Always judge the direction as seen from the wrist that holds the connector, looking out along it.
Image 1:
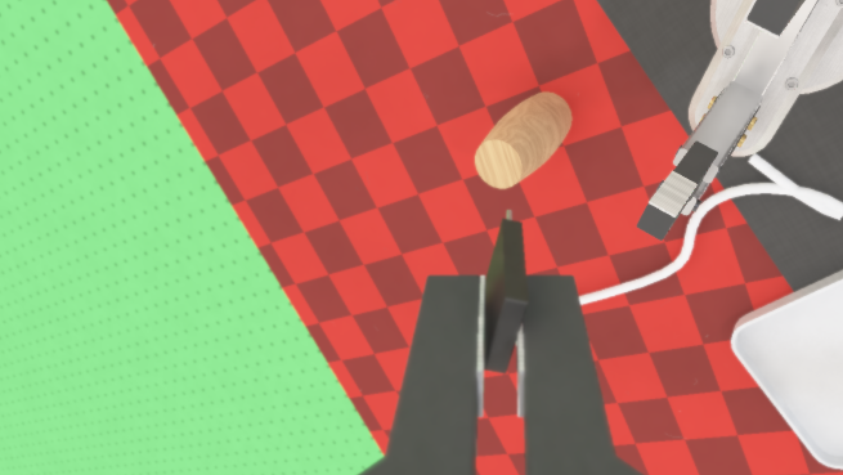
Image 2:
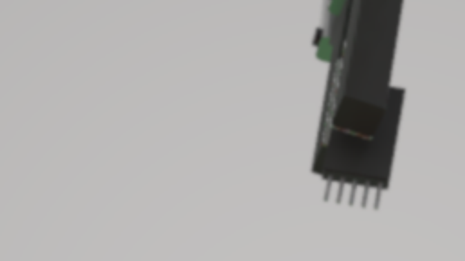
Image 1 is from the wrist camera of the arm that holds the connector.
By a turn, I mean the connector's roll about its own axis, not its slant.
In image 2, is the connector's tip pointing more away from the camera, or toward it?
Toward

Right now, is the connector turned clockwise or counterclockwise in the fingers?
Clockwise

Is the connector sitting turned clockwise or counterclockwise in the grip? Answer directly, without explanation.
Clockwise
